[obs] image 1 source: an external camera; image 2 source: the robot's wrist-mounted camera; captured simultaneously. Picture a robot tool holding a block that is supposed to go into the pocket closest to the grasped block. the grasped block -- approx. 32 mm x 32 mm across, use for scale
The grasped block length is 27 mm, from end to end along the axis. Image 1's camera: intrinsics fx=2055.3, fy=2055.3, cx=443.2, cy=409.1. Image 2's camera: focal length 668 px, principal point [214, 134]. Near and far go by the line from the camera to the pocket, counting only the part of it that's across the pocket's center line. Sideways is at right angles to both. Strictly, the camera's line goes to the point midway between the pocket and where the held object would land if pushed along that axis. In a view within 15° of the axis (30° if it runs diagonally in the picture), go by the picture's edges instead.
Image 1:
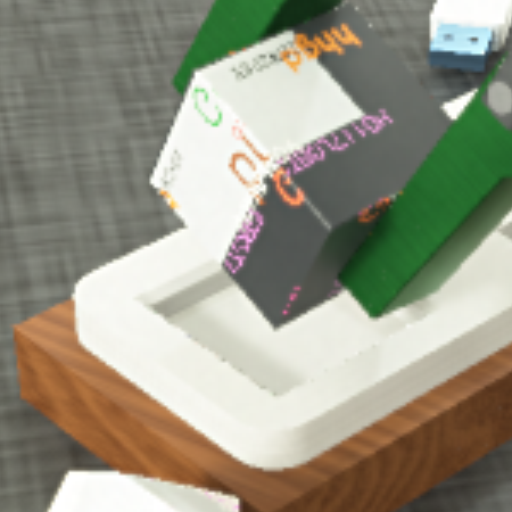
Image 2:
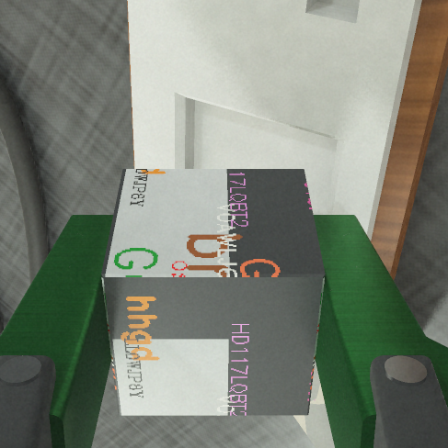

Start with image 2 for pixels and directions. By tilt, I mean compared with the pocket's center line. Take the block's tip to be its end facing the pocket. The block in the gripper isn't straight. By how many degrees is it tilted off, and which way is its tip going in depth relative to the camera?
13.5°, tip away from the camera

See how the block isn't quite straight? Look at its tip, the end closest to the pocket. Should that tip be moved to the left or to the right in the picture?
Right

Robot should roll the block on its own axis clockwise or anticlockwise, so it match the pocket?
clockwise

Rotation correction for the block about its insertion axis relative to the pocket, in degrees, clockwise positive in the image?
+2.1
